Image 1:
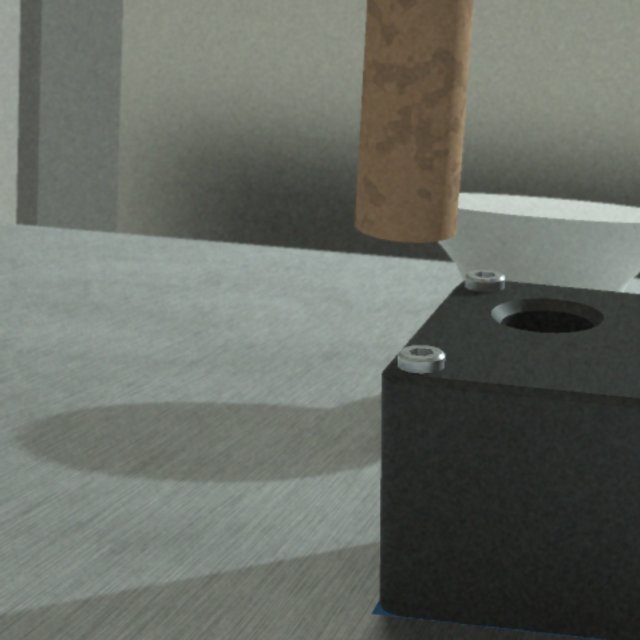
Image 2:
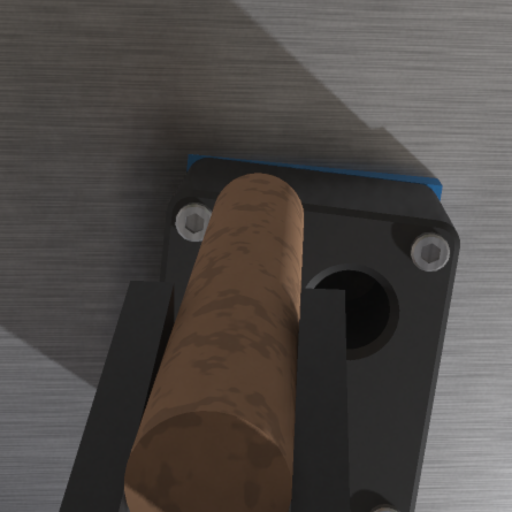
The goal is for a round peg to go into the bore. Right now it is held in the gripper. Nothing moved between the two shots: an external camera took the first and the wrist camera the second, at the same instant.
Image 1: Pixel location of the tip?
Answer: [405, 228]
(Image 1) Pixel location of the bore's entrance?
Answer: [547, 315]
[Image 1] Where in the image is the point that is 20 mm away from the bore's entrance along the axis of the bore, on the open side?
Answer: [553, 195]
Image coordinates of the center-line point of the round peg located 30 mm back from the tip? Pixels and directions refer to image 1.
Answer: [418, 26]
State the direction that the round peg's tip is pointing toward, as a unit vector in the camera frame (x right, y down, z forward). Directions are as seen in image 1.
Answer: [-0.12, 0.94, 0.33]
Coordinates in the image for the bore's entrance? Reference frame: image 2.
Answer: [348, 312]
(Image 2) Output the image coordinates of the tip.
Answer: [258, 217]
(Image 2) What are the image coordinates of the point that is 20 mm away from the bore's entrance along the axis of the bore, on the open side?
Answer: [352, 345]
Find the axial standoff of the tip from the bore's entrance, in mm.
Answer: 17.3 mm
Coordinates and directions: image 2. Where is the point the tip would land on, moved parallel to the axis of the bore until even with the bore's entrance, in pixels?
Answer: [262, 198]
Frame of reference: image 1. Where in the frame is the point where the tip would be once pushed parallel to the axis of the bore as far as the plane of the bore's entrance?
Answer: [404, 337]
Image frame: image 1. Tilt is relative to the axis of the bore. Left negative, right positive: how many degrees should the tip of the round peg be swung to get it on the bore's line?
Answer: 2.9°
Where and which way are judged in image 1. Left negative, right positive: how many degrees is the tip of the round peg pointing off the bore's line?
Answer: -2.9°
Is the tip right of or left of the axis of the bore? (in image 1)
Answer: left
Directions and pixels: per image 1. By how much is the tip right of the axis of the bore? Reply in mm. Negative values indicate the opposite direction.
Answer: -22.4
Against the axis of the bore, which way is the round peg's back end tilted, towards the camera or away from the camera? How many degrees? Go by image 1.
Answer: towards, 0.7°
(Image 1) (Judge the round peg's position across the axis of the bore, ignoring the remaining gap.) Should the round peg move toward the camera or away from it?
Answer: away
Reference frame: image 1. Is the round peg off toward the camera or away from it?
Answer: toward
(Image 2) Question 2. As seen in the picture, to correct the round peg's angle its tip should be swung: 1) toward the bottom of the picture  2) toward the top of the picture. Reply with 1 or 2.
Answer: 1
